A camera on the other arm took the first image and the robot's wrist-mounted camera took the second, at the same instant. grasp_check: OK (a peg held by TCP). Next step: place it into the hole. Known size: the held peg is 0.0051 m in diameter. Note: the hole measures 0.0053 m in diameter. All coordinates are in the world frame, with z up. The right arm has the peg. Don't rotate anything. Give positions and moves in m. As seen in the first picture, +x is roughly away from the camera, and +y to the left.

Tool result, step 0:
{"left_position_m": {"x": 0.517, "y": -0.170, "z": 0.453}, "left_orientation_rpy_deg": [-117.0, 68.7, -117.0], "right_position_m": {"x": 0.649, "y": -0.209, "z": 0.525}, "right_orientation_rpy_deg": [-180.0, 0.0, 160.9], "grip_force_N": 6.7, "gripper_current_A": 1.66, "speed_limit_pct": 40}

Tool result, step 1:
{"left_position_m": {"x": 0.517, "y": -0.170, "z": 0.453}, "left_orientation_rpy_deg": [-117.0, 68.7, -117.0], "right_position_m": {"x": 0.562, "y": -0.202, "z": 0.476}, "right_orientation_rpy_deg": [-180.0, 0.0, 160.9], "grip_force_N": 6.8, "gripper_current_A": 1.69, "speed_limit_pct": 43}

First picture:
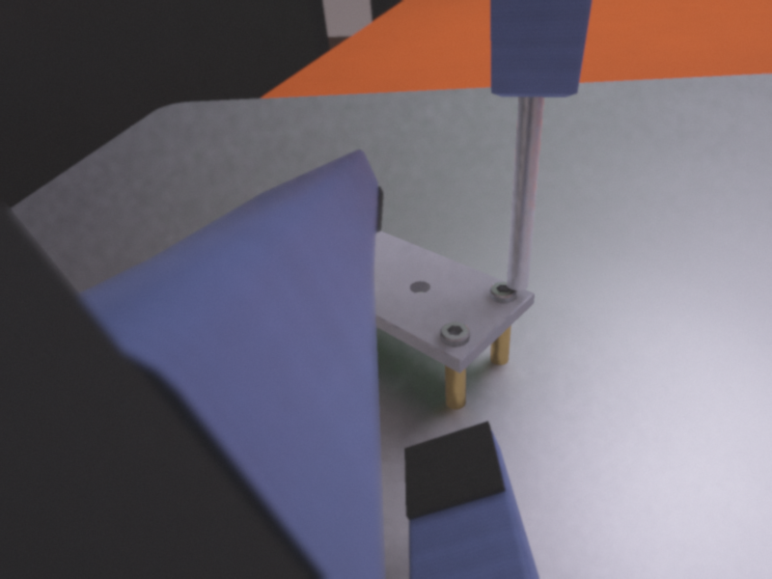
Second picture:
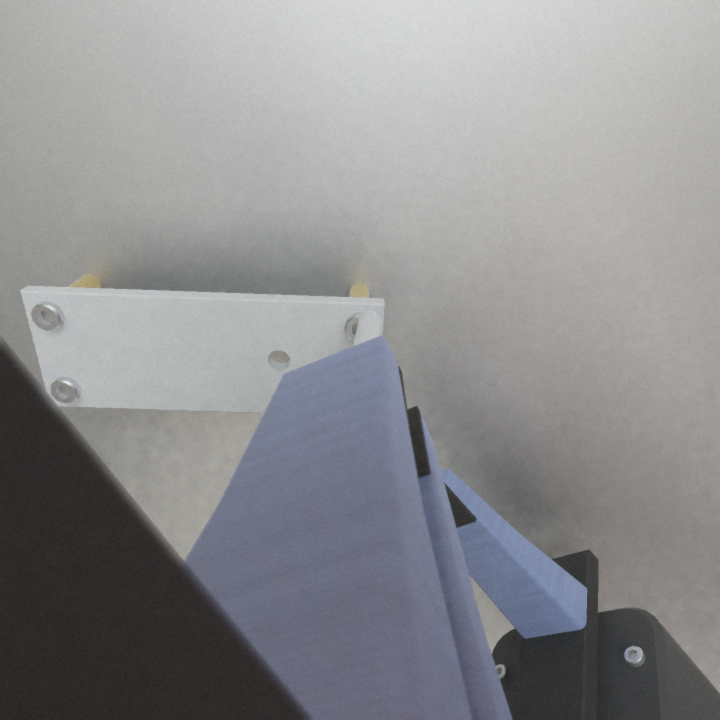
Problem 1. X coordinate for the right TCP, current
0.562
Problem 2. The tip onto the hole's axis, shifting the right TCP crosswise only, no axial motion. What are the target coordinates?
{"x": 0.568, "y": -0.179, "z": 0.476}
